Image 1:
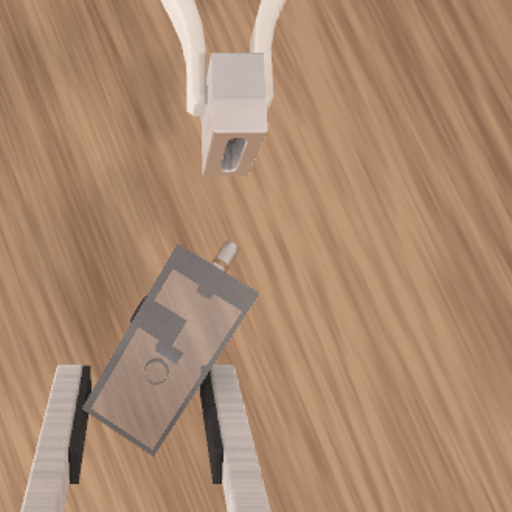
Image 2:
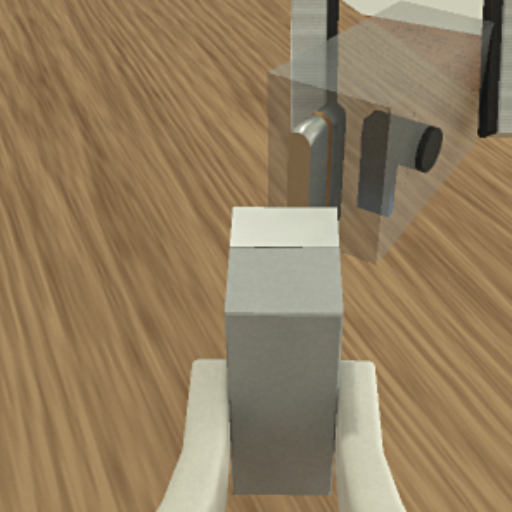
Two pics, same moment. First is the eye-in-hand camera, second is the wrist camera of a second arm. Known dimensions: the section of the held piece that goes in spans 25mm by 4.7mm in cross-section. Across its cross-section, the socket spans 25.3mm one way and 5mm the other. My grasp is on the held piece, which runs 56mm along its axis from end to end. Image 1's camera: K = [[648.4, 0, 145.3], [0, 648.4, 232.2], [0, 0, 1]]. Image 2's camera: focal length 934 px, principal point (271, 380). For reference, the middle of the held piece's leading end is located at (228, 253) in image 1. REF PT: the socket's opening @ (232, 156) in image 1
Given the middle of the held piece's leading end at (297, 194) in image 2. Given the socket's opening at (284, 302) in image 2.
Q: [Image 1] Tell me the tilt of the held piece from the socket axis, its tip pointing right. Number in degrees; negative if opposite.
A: +32
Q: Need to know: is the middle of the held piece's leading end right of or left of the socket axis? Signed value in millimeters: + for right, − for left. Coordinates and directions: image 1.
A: -2.1
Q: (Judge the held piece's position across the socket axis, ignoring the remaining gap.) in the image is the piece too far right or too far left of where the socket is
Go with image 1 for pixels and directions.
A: too far left
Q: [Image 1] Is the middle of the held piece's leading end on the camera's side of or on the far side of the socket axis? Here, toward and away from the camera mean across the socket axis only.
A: camera's side
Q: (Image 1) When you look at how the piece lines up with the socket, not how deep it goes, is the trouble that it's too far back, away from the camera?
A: No
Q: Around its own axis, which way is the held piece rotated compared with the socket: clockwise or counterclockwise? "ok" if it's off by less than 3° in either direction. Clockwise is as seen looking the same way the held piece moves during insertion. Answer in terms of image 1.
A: ok
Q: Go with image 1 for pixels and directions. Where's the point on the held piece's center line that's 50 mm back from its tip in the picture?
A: (132, 409)
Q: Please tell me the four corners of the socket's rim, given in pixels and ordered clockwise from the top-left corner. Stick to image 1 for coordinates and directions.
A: (229, 139), (247, 139), (235, 171), (219, 171)
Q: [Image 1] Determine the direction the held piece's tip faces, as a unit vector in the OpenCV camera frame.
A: [0.53, -0.82, 0.22]
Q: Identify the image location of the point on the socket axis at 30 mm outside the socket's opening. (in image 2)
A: (285, 196)
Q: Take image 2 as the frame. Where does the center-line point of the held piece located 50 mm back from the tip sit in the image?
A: (424, 86)
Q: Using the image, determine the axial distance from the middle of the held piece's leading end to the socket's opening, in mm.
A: 29.7 mm
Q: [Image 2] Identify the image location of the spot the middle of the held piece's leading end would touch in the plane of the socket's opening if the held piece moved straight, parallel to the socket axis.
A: (298, 299)
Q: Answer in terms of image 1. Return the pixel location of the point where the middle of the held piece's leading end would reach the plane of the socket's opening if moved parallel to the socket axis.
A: (224, 155)
